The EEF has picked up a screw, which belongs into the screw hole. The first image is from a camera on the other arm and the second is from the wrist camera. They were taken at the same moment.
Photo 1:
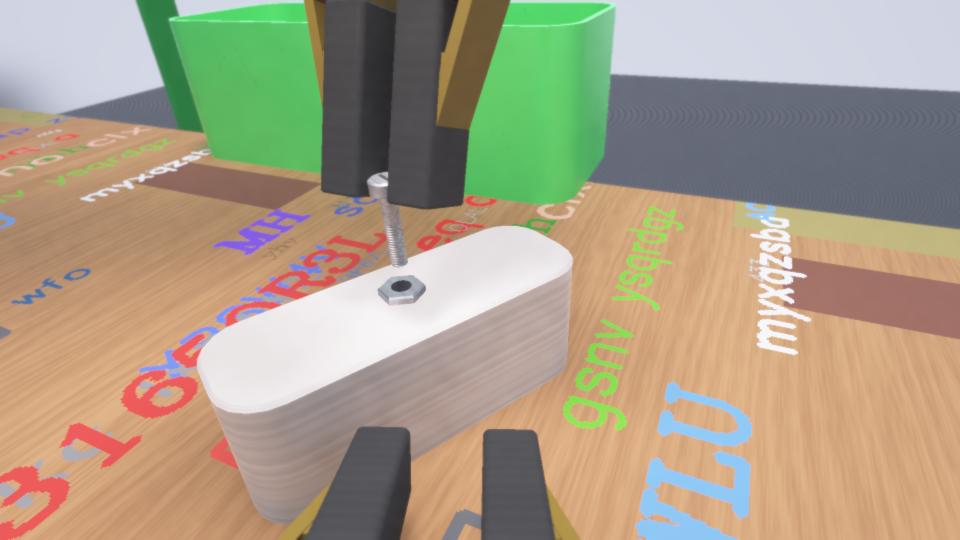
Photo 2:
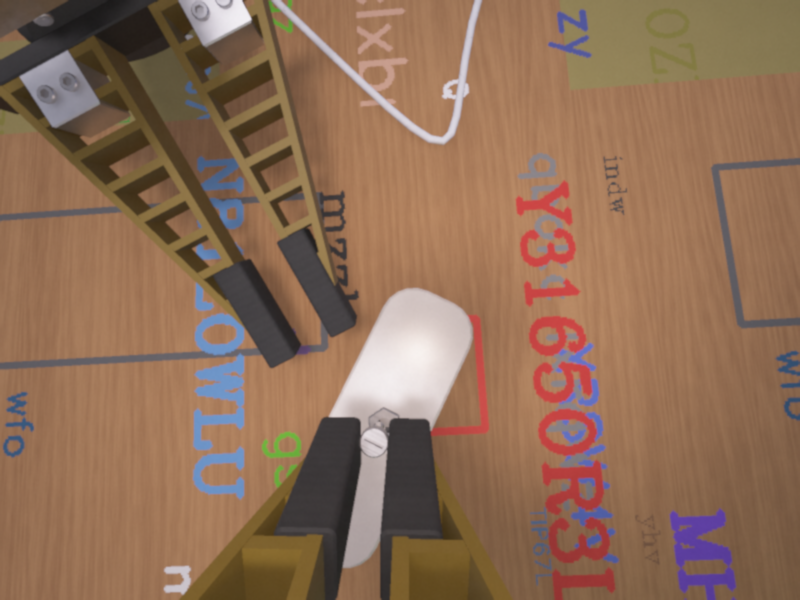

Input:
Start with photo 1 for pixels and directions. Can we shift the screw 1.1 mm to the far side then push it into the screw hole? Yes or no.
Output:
No. Swing the screw's back end 2° right, pivoting on its tip. Then make that move, and push it straight in.
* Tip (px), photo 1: (399, 263)
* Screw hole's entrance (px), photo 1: (401, 285)
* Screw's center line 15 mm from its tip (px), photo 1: (389, 205)
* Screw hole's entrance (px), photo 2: (384, 426)
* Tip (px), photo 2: (379, 428)
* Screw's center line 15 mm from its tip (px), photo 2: (375, 437)
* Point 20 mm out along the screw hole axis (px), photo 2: (378, 439)
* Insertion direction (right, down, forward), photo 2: [0.04, 0.13, 0.99]
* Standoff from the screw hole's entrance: 7.0 mm
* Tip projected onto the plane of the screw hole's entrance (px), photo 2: (381, 424)
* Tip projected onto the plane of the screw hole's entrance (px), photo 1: (403, 288)
